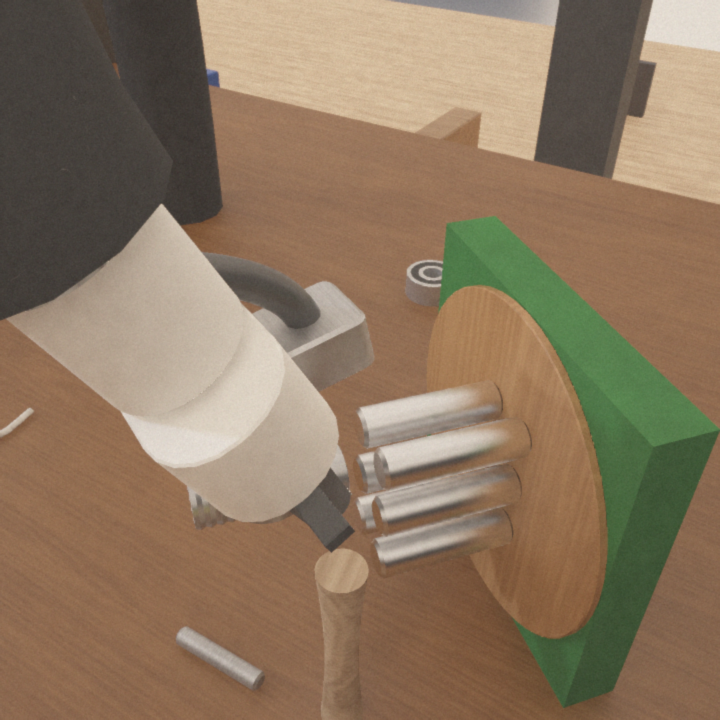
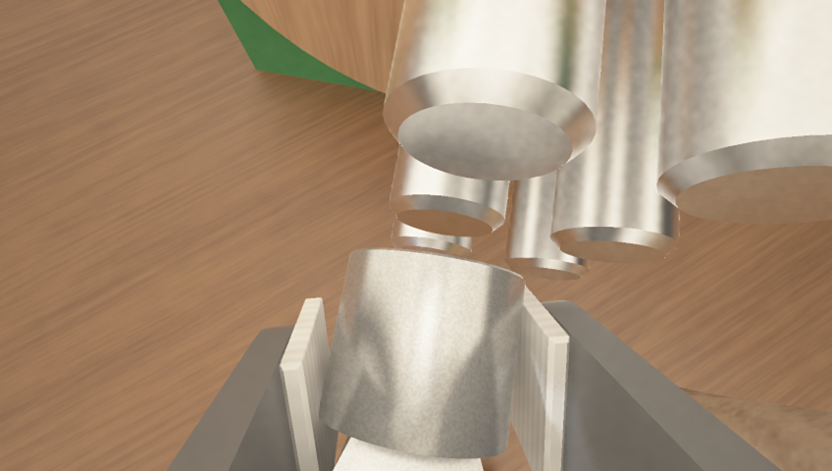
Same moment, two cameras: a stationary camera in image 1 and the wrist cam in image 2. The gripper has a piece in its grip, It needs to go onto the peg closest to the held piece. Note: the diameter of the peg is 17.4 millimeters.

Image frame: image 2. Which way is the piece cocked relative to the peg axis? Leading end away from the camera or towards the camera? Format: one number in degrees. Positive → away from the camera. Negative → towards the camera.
0
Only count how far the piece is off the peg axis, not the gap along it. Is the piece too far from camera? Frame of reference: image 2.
No
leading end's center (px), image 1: (341, 469)
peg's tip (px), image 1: (358, 475)
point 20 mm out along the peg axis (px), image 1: (314, 485)
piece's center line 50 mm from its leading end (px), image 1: (226, 496)
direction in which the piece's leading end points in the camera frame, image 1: [0.95, -0.18, 0.26]
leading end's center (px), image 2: (436, 268)
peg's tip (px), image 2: (444, 224)
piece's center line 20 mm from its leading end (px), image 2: (411, 428)
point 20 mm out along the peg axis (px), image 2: (422, 362)
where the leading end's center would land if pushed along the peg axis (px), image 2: (444, 215)
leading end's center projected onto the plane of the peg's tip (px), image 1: (357, 466)
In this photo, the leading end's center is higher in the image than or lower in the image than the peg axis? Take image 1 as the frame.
higher
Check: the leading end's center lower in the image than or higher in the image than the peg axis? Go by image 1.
higher
